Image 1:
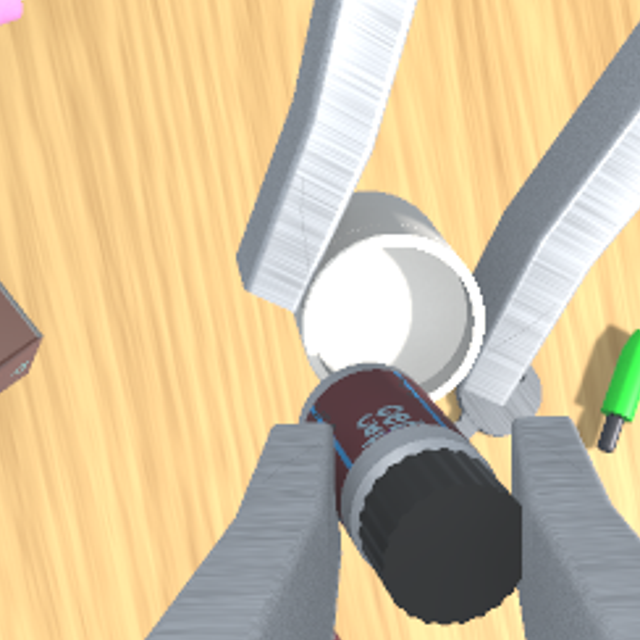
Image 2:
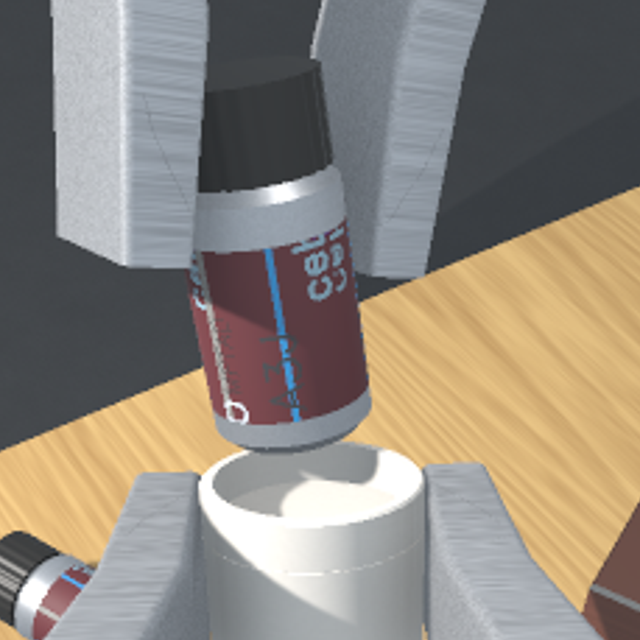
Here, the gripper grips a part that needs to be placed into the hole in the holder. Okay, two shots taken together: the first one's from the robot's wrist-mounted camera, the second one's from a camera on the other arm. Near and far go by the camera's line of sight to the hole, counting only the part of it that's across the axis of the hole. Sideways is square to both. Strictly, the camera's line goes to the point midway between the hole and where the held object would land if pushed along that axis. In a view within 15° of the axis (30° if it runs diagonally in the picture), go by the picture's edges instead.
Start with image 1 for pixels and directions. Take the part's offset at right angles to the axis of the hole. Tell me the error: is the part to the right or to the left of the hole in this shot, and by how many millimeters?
To the left, 11.4 millimeters
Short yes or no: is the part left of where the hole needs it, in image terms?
Yes
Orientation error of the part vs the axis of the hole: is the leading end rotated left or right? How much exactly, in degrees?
left, 7.2°
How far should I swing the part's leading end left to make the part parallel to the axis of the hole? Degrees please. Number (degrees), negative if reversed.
-7.2
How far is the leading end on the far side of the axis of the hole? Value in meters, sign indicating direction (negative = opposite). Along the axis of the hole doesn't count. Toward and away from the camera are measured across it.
+0.0126
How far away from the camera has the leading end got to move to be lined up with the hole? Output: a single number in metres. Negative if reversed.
-0.0126
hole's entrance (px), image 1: (394, 327)
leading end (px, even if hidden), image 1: (361, 423)
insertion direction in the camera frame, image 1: [-0.22, -0.46, 0.86]
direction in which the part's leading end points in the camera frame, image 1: [-0.35, -0.44, 0.83]
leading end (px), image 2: (296, 426)
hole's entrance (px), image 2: (312, 478)
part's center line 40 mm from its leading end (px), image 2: (248, 144)
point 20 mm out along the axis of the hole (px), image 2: (306, 332)
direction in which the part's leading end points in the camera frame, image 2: [0.12, 0.85, 0.51]
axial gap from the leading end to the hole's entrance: 0.0014 m
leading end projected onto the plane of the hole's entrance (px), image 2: (296, 435)
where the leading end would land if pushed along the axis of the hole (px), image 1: (360, 420)
